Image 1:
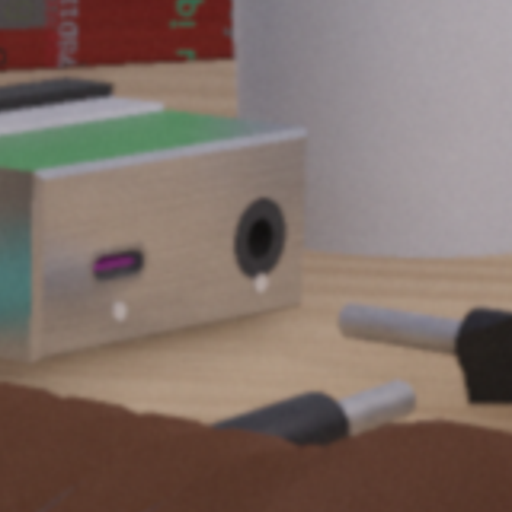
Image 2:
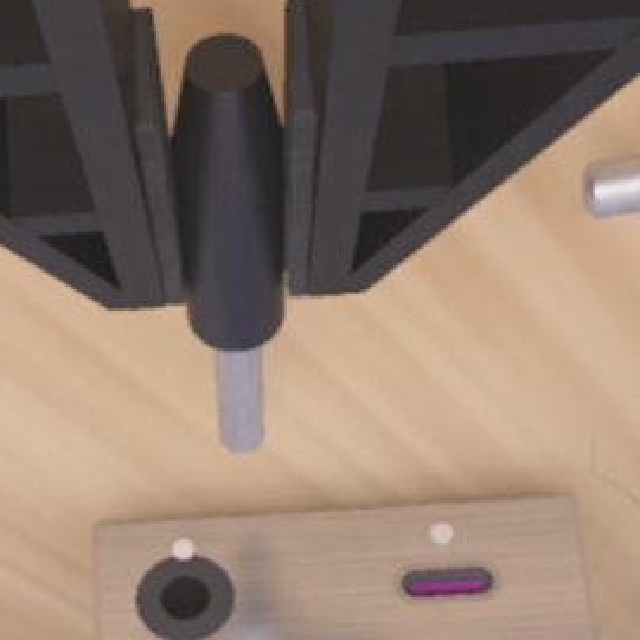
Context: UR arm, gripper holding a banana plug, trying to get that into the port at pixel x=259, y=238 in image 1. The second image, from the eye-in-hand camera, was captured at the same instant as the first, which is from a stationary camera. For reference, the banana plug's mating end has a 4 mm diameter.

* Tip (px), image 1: [345, 319]
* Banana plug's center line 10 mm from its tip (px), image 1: [417, 331]
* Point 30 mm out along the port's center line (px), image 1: [472, 271]
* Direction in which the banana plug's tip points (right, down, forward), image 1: [-0.72, -0.18, 0.67]
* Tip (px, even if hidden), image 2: [242, 437]
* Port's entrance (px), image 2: [185, 598]
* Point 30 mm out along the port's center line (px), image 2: [160, 424]
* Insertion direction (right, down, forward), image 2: [0.08, 0.44, 0.90]
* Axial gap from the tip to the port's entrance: 17.5 mm
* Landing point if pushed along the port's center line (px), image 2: [248, 536]
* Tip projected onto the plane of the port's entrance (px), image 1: [223, 299]

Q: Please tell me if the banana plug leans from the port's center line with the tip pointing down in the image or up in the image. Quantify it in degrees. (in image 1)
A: 0°

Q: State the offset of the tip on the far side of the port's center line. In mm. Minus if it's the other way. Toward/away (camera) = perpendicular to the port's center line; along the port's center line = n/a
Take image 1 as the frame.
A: -4.8

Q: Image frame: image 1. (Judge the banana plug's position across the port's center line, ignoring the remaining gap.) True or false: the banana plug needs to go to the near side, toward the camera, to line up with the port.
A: False

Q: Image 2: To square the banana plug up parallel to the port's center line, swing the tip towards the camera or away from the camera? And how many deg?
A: 0°
